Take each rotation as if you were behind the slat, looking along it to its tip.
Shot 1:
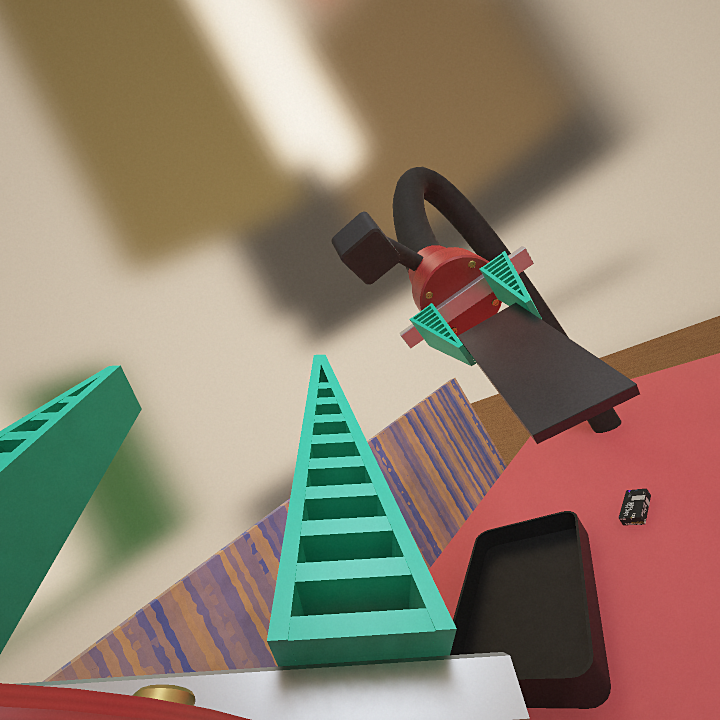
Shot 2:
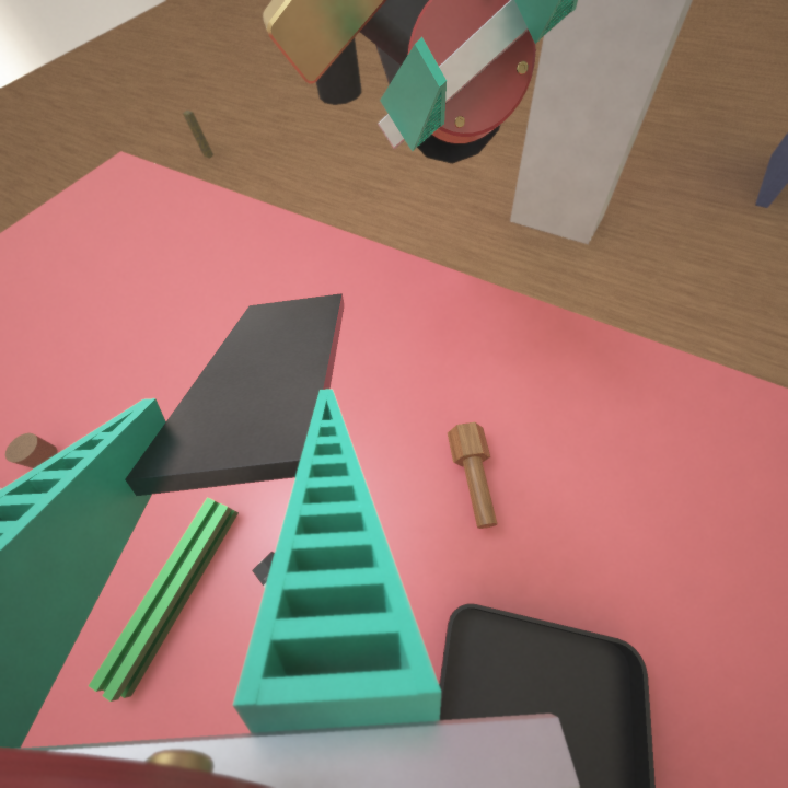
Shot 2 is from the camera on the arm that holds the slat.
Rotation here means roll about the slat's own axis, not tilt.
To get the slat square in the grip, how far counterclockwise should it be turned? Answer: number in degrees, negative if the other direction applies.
-5
